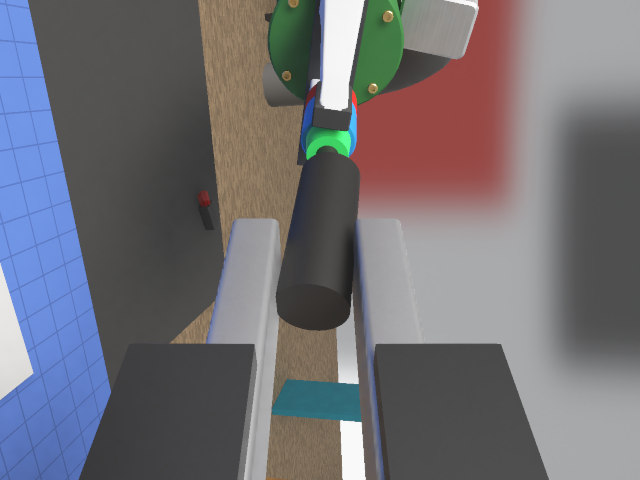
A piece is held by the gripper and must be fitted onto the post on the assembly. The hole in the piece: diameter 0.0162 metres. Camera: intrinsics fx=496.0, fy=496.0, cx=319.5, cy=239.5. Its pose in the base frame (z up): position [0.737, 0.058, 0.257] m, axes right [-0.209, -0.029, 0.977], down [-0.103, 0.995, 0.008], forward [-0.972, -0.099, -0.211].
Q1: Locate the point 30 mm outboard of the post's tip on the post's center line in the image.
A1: (321, 226)
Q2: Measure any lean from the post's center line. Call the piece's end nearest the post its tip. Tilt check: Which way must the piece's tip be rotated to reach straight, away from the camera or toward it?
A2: The tip must be rotated 5° away from the camera.
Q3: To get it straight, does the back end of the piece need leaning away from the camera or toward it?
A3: Toward the camera
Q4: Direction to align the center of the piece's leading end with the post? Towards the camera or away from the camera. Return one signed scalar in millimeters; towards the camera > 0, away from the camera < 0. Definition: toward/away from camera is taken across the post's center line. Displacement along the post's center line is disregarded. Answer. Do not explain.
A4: 0.2
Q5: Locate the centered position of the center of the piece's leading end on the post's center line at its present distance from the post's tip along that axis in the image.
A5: (325, 175)
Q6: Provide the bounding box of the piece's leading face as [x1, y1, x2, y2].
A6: [301, 151, 360, 198]
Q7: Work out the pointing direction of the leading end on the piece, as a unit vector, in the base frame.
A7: [-0.62, -0.78, -0.05]
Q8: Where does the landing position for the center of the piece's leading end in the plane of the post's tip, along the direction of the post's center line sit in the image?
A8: (331, 166)
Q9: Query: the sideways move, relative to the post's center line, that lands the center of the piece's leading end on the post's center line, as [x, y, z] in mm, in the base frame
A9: [0.5, -0.2, -1.5]
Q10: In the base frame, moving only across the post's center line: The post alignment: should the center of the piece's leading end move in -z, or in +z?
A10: -z
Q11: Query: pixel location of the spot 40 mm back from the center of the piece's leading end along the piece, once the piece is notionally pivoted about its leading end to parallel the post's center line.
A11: (324, 267)
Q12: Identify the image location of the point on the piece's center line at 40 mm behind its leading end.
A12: (316, 276)
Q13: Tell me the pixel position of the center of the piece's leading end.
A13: (330, 176)
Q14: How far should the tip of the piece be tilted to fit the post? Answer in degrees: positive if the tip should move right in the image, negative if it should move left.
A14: -3°
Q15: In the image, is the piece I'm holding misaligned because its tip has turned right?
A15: Yes
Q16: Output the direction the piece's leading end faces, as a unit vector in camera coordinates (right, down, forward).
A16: [0.10, -0.71, 0.69]
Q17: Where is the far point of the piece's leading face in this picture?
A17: (329, 198)
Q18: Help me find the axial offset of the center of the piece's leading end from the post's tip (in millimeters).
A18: 5.2 mm
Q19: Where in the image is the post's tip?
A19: (326, 165)
